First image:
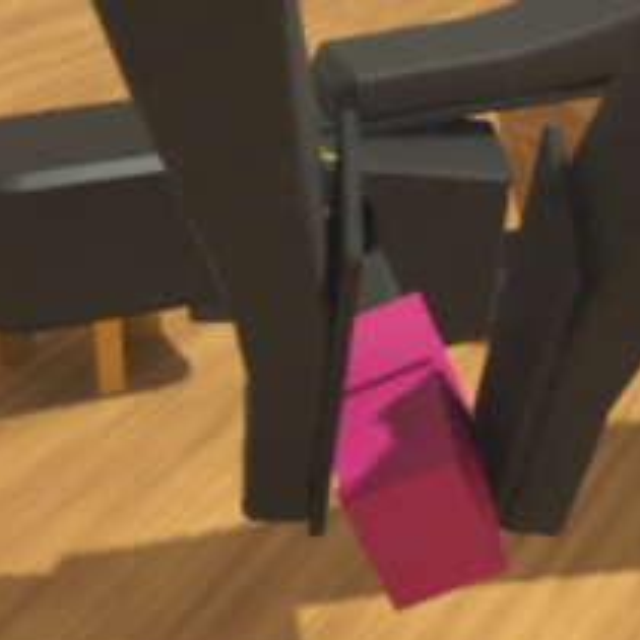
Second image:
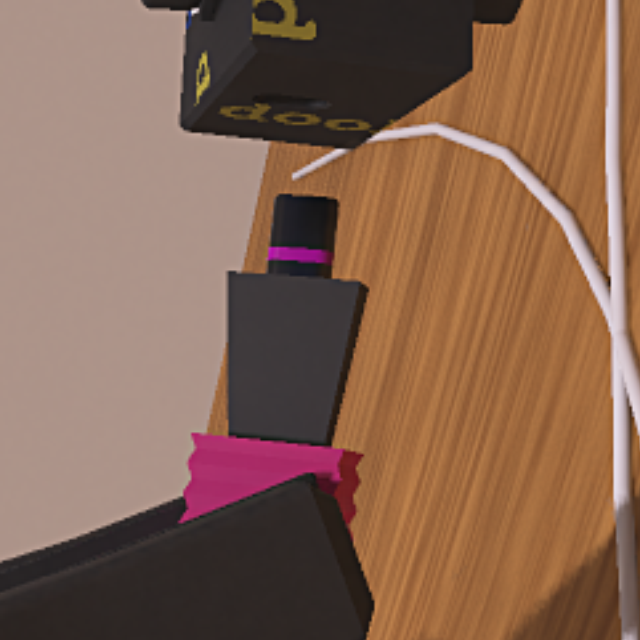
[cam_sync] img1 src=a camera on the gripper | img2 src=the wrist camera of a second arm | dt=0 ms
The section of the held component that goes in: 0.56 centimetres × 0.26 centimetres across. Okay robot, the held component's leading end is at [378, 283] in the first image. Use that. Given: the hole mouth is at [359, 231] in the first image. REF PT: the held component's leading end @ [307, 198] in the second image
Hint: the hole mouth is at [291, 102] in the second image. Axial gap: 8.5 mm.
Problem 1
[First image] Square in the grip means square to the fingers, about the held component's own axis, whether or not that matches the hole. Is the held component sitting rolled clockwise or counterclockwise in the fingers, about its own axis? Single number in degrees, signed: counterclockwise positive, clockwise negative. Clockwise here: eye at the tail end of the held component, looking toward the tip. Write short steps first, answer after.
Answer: Across its tip, its midline runs from [365, 288] to [391, 277]
Square in the fingers, that would run from [363, 282] to [392, 283]
So it's rolled about 28° counterclockwise
Answer: 28

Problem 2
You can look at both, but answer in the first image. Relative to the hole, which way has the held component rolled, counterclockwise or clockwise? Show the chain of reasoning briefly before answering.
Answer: Across its tip, its midline runs from [365, 288] to [391, 277]
Matched to the hole, that would run from [363, 282] to [392, 283]
So it's rolled about 28° counterclockwise
Answer: Counterclockwise

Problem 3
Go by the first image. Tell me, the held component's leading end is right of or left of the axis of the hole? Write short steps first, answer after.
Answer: Tip at [378, 283], hole at [359, 231]
Gap along the axis ≈ 8.5 mm
Pushed straight in, it lands at [372, 245]
Its miss has a component of 11.1 px right
Scale that way ≈ 10.41 px/mm
Offset = 11.1 / 10.41 = 1.1 mm
Answer: Right

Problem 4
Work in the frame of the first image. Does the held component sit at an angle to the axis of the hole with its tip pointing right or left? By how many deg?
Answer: 1 deg left

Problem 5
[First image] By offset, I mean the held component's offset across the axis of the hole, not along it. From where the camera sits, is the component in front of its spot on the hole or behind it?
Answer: behind

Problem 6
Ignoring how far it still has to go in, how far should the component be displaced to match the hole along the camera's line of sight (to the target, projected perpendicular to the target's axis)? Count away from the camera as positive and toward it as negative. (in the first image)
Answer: -1.7 mm

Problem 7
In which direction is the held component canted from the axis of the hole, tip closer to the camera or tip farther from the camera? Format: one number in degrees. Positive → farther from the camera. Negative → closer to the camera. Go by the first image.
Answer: 3

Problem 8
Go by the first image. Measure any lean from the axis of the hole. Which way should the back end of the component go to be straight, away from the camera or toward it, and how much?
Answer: Away from the camera, 3 degrees.
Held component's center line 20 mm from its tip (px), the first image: [395, 375]
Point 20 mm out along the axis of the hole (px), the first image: [372, 323]
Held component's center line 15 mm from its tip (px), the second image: [287, 376]
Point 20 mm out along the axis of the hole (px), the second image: [278, 334]
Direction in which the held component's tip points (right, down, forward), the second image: [0.12, -0.98, 0.13]
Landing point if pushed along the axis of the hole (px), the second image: [312, 100]
